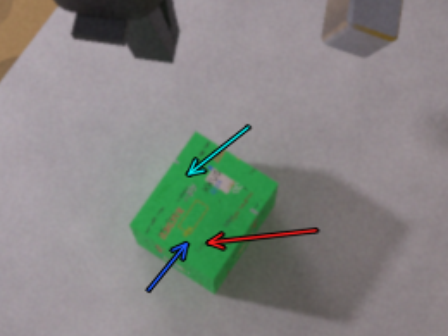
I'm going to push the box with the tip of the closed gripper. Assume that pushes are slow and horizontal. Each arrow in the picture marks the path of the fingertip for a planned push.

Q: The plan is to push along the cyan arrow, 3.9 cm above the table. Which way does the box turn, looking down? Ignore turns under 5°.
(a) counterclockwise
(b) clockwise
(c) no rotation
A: a
